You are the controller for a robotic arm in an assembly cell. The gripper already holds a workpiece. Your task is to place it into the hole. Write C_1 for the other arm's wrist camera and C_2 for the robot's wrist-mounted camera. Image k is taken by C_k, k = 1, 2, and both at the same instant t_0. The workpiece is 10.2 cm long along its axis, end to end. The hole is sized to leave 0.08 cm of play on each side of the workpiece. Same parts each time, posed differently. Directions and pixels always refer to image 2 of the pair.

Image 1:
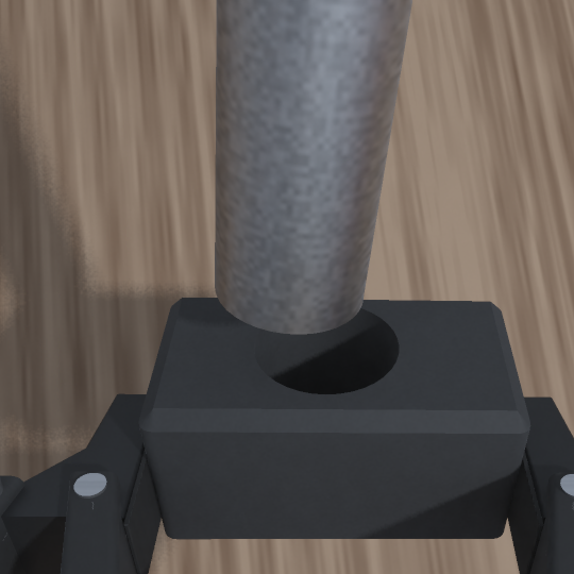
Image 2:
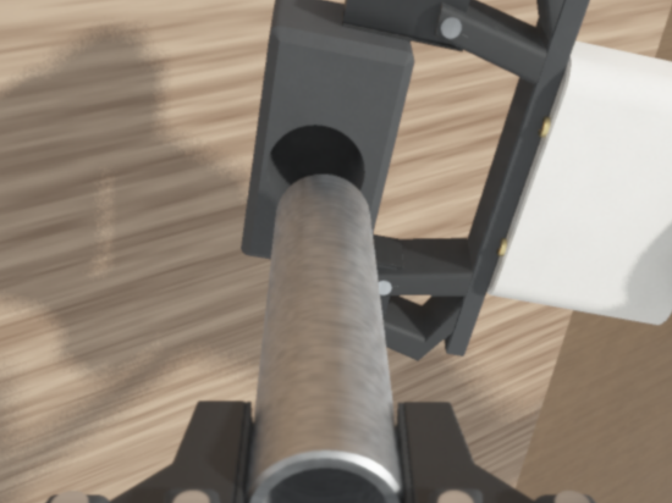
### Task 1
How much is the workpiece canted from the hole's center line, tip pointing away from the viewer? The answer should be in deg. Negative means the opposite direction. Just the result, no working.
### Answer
+6
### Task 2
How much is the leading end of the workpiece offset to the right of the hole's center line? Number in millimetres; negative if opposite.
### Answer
+1.9
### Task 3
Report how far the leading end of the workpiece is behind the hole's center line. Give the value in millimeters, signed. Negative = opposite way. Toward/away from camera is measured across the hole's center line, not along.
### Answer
+5.7
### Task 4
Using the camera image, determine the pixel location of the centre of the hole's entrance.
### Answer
[315, 171]
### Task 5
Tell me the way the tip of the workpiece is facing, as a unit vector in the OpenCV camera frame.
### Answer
[-0.04, -0.56, 0.83]

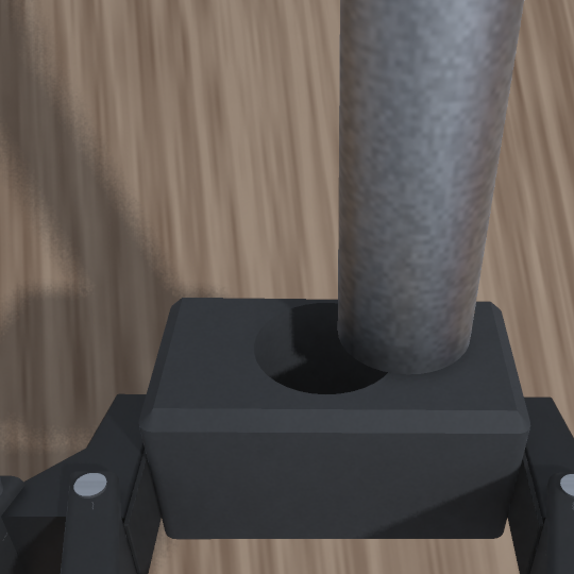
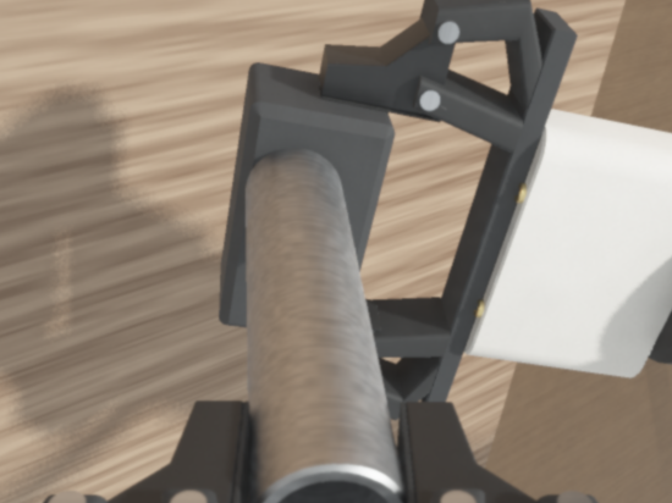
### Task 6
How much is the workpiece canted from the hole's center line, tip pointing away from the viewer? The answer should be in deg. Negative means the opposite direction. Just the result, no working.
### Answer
0
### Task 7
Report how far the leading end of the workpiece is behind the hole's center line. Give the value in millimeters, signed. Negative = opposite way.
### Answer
-13.0
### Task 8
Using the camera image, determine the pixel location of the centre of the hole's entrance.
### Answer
[296, 242]
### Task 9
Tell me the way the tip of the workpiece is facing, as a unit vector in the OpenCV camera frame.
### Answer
[-0.11, -0.62, 0.78]

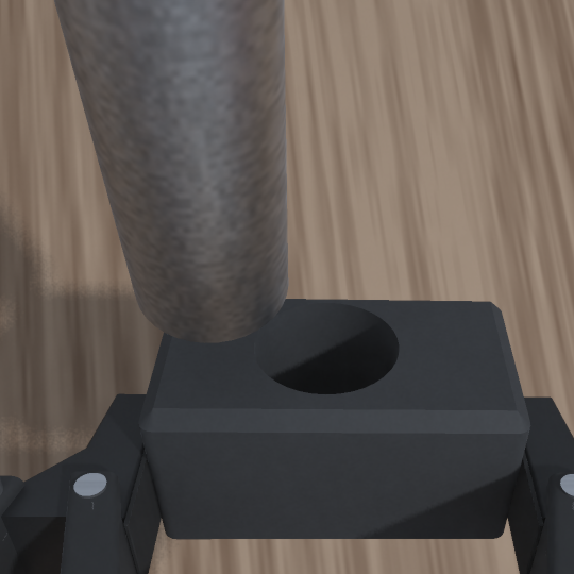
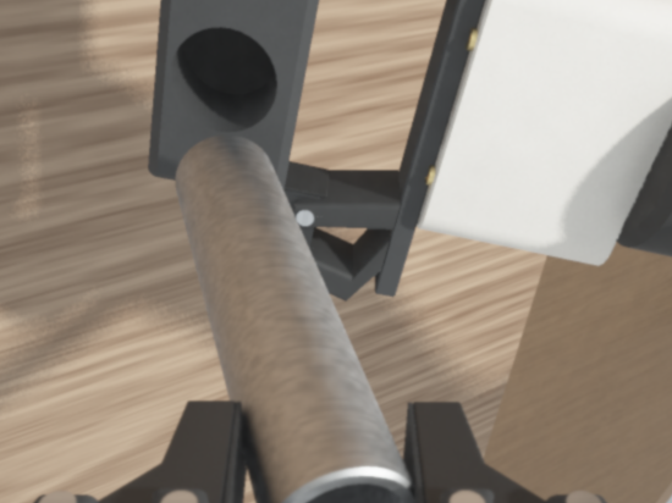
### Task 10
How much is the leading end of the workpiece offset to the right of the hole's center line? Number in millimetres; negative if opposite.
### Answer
+4.9
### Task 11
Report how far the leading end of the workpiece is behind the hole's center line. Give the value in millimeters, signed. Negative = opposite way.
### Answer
+16.2
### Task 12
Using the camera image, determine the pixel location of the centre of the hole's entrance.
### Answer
[223, 81]
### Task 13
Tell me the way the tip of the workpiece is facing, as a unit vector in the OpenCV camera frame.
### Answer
[-0.28, -0.64, 0.72]

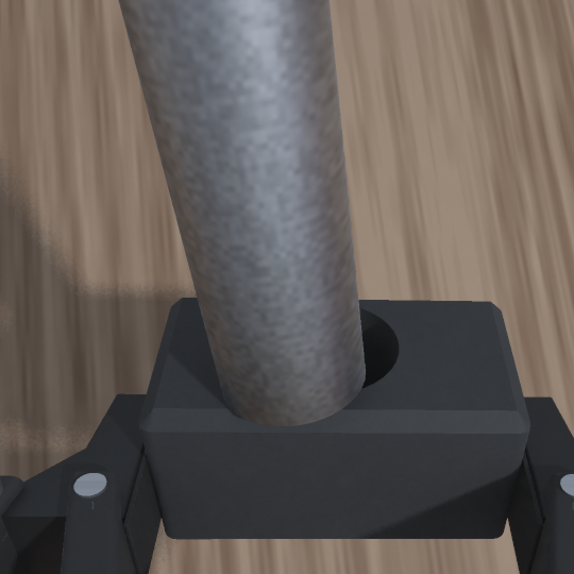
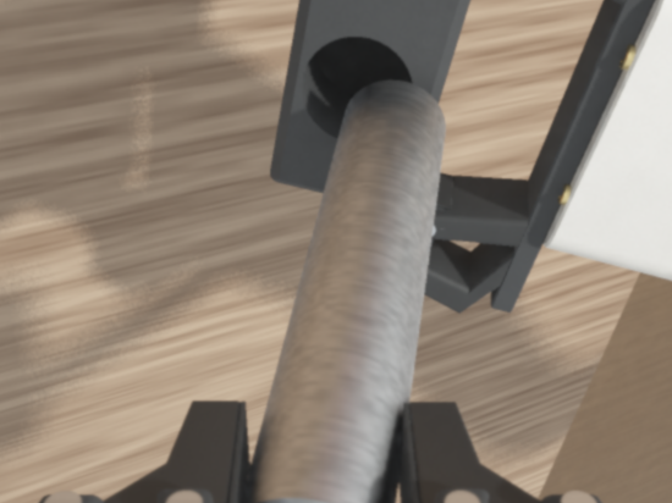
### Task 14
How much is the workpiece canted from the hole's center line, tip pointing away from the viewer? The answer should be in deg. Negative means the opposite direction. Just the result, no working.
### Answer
-6
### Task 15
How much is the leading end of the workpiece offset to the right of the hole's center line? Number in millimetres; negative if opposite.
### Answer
+8.9
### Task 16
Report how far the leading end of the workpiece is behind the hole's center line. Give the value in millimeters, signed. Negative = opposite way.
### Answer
+5.8
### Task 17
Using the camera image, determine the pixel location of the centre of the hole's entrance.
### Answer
[357, 92]
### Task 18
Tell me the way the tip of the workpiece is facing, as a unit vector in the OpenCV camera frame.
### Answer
[0.14, -0.76, 0.63]
